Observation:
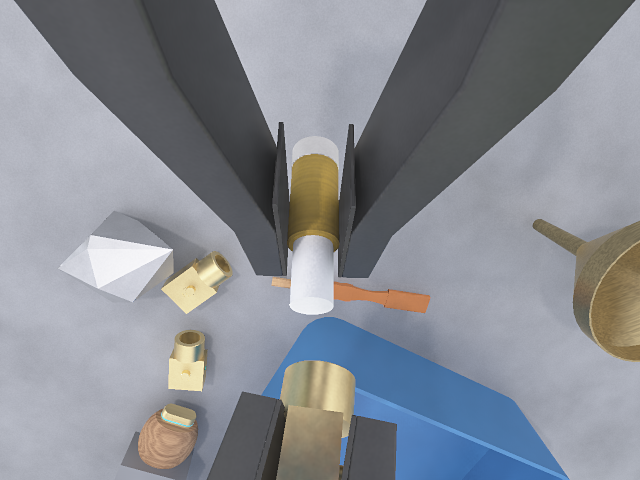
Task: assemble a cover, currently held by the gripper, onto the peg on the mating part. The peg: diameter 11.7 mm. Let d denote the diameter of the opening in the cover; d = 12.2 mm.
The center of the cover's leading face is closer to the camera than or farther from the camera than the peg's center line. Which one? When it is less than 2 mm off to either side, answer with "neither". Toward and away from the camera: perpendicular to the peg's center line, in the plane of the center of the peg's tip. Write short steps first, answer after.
Leading end at (320, 377), peg at (311, 306)
Gap along the axis ≈ 17.7 mm
Pushed straight on, it lands at (320, 310)
Its miss has a component of 3.6 px farther from the camera
Scale that way ≈ 1.46 px/mm
Offset = 3.6 / 1.46 = 2.5 mm
Final answer: Farther
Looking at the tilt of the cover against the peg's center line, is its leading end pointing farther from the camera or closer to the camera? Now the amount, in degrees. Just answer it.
Farther, 11 deg
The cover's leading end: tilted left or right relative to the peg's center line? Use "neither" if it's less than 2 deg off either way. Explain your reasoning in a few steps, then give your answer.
Leading end at (320, 377)
20 mm back along its center line: (309, 466)
If it were straight, that would be at (318, 469)
The difference has a component of 9.7 px left
At about 4.6 px/mm, that's 9.7 / 4.6 = 2.1 mm
Its back end leans asin(2.1 / 20) = 6° that way, so its leading end points right
Final answer: Right
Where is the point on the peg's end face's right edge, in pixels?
(333, 306)
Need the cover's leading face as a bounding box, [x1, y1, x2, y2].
[285, 359, 355, 392]
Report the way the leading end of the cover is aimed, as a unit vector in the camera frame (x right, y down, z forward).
[0.11, -0.72, 0.69]
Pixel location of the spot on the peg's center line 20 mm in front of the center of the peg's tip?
(309, 384)
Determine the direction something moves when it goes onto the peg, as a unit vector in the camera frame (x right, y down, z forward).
[0.01, -0.84, 0.53]
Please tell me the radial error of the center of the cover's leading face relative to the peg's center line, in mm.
3.5 mm
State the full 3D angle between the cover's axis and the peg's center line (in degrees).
13 deg
